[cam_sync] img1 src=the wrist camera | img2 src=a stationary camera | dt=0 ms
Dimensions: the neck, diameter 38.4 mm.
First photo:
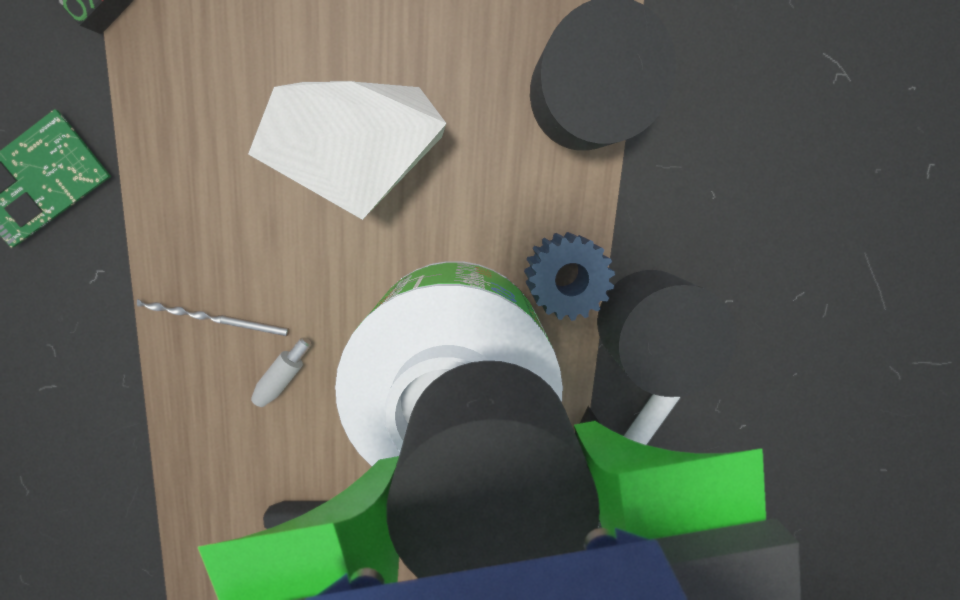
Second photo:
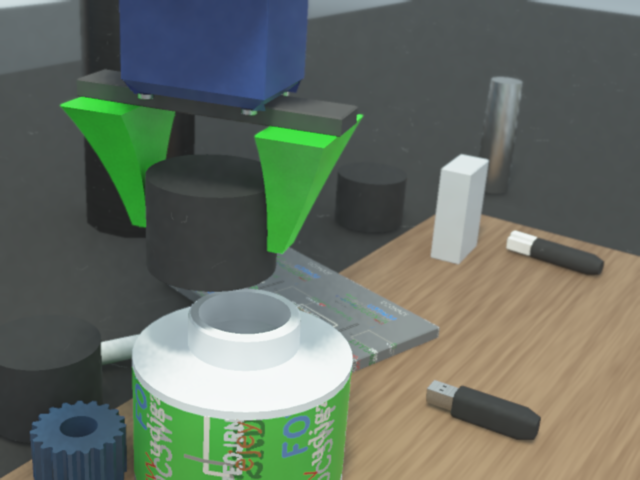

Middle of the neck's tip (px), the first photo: (446, 417)
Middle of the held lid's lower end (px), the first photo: (488, 435)
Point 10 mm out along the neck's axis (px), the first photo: (444, 434)
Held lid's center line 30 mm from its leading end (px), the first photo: (492, 510)
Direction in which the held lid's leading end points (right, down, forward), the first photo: [-0.01, -0.24, 0.97]
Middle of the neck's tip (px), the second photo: (245, 312)
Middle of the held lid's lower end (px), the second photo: (211, 263)
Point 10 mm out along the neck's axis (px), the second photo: (246, 285)
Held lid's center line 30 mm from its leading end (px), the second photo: (213, 179)
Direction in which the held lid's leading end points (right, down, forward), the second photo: [-0.07, 0.92, 0.38]
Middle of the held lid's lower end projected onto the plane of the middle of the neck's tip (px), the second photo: (210, 305)
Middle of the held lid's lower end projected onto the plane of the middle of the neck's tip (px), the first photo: (487, 408)
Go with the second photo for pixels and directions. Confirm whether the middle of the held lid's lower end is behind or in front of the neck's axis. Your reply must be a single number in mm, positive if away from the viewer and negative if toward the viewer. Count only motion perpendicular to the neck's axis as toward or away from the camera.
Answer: 4.4
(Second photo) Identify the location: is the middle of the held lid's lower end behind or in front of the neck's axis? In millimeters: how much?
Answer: Behind, 4.4 mm
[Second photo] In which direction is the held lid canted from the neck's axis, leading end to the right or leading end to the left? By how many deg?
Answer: 0.0°
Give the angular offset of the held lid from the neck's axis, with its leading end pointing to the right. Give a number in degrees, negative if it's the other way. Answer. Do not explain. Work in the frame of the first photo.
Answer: 0.0
